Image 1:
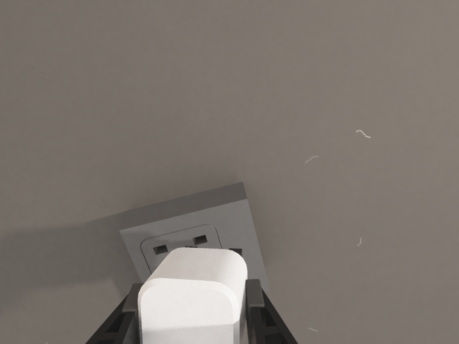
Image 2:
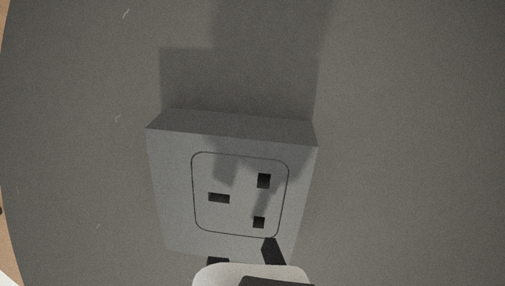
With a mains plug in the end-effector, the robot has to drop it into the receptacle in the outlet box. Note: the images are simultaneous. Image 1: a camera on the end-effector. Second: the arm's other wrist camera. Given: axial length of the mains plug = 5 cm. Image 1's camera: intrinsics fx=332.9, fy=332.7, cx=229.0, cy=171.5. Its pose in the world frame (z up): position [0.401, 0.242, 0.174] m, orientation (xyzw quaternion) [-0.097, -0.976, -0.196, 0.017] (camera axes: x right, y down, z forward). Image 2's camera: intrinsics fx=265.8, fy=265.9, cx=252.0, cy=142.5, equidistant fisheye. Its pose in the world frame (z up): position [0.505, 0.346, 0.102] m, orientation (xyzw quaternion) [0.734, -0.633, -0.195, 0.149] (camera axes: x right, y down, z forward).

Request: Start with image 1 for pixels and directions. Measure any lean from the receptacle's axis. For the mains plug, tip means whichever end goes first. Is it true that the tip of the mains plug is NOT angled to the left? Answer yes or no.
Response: yes
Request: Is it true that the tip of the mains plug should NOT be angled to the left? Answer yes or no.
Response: no
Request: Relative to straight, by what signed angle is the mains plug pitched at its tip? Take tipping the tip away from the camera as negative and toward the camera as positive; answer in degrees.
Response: -13°
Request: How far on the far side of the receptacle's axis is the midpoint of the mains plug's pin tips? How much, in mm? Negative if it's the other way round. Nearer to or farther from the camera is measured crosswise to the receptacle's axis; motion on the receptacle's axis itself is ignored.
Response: -7
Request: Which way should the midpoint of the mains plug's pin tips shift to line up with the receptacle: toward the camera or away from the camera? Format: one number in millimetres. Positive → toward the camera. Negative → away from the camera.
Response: -7
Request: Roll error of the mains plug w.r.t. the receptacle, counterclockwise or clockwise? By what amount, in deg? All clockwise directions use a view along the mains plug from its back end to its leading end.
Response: 13 deg clockwise
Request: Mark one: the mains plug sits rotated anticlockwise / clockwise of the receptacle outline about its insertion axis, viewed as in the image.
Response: clockwise
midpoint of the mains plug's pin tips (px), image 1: x=214, y=269
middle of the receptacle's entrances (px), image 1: x=185, y=258
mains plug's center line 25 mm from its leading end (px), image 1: x=202, y=295
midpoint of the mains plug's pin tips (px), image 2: x=236, y=261
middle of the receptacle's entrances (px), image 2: x=237, y=200
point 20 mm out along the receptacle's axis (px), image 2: x=229, y=237
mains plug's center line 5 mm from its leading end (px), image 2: x=238, y=270
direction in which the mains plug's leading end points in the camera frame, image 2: [-0.19, -0.34, 0.92]
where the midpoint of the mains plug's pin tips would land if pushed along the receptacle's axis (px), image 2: x=242, y=229
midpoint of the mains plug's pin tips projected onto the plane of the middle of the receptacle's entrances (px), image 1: x=213, y=247
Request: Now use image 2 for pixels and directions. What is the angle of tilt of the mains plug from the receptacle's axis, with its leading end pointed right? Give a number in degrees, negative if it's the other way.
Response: -15
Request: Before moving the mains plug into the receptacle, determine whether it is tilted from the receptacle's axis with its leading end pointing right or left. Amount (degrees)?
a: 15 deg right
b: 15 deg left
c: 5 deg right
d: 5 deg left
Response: b
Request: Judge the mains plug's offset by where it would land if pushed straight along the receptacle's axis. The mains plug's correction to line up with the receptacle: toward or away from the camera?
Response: Toward
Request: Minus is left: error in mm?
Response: 4 mm
